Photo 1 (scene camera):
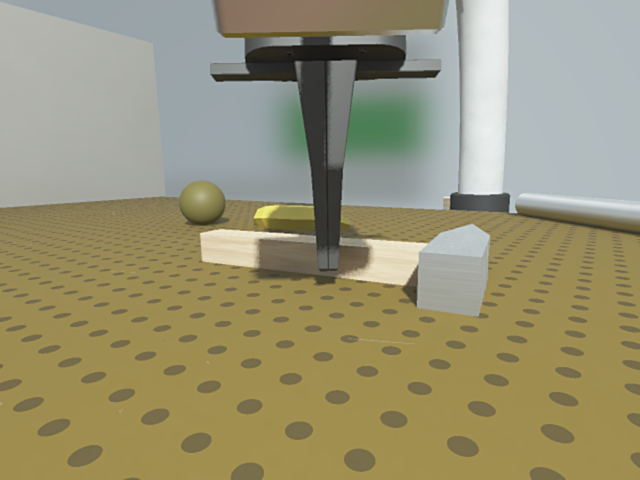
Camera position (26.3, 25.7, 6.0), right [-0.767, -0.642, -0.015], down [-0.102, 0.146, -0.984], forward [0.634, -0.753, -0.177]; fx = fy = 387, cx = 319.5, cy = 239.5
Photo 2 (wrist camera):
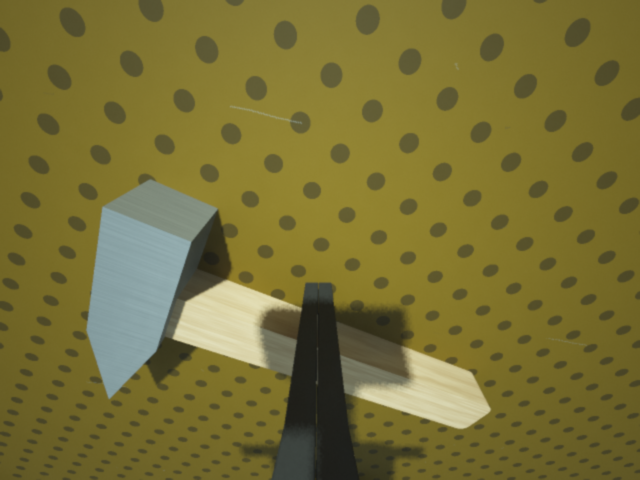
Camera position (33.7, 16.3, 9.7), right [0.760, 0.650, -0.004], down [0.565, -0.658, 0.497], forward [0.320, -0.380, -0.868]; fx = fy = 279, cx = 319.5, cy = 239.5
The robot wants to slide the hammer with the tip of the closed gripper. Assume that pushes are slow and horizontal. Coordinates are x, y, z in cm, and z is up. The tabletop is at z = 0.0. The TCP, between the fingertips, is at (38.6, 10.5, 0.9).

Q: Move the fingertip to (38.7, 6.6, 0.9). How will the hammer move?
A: It slides, and turns clockwise by about 25° (seen from above).

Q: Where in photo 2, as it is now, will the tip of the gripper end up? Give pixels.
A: (266, 344)
